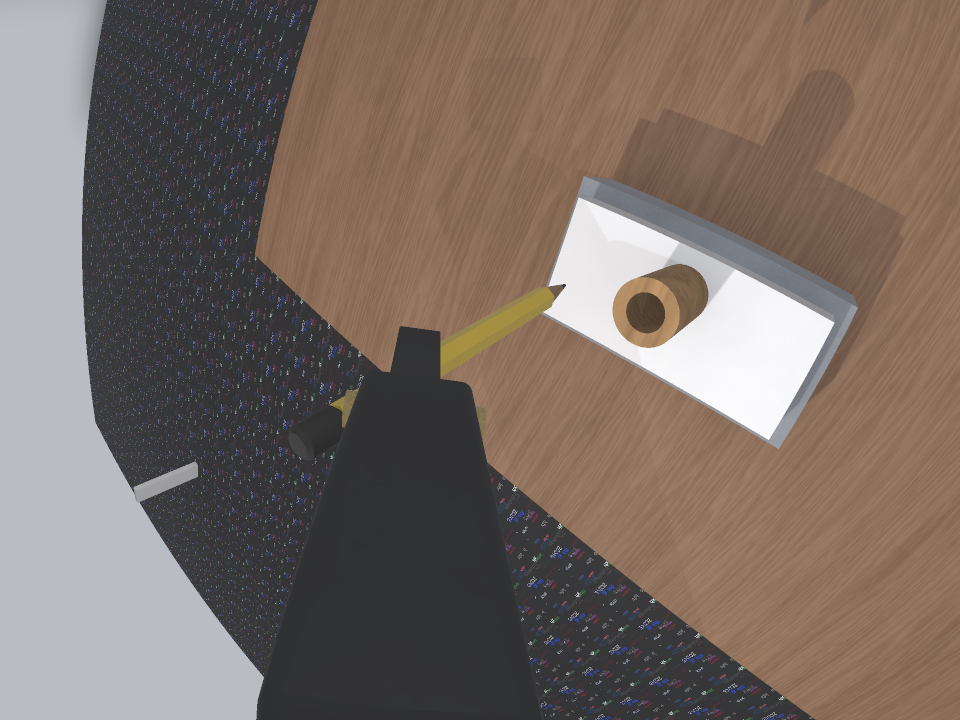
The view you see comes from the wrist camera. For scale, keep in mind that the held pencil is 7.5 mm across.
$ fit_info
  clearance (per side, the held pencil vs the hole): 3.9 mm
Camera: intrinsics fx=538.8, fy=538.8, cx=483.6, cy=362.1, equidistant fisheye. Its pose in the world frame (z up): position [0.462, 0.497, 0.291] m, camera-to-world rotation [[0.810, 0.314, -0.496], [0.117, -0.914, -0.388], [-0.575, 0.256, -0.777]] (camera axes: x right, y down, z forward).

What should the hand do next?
Swing the held pencil's rear end 7° up in the image and 3° closer to the camera, pivoting on its leading end. Shift the held pencil 20 mm down in the image and 14 mm closer to the camera. Then slide it straight in.
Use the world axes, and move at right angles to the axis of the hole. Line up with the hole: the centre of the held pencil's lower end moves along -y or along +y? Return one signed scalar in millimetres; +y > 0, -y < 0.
-8
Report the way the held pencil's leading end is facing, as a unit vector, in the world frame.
[-0.03, 0.12, -0.99]
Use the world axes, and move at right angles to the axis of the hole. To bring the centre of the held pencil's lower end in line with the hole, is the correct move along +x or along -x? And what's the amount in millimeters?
+x, 23 mm
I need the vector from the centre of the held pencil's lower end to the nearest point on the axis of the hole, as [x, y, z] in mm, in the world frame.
[23.1, -7.5, 0.0]
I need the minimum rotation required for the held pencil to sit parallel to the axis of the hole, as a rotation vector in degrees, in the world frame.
[-7, -2, 0]
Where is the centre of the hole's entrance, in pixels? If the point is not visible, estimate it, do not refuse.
(645,312)
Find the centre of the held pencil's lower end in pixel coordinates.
(565,285)
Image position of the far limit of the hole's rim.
(627,319)
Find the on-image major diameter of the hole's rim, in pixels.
42 px
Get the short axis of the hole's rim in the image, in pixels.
38 px
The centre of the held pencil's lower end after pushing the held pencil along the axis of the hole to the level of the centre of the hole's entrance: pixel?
(592,276)
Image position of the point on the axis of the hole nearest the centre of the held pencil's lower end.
(623,325)
